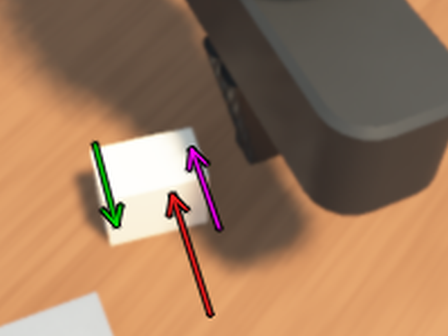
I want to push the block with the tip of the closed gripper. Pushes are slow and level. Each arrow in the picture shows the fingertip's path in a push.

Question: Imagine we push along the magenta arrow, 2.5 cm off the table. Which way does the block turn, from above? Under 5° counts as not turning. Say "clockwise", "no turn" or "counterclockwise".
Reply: counterclockwise

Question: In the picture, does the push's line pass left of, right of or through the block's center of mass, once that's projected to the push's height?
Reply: Right of it

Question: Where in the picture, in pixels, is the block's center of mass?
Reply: (150, 187)

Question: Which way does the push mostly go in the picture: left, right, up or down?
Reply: up

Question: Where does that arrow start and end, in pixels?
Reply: From (219, 228) to (191, 149)
